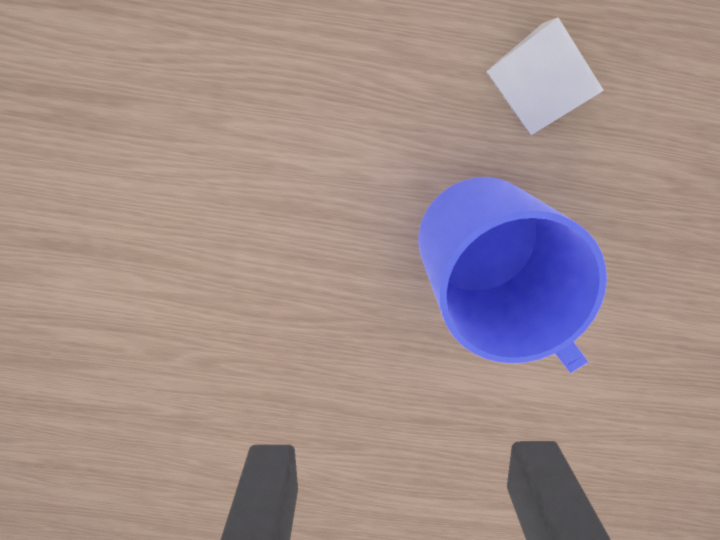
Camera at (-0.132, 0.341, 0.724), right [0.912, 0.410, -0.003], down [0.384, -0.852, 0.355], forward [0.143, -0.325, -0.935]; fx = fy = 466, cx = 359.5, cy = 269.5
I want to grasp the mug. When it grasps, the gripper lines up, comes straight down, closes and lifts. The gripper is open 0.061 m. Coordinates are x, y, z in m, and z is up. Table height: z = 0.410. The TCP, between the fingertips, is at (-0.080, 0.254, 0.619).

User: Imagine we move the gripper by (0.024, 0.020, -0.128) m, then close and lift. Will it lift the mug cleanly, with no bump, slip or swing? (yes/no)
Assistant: yes

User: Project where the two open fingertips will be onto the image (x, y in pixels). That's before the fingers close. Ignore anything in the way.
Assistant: (383, 277) and (496, 276)

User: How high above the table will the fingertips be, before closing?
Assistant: 0.081 m
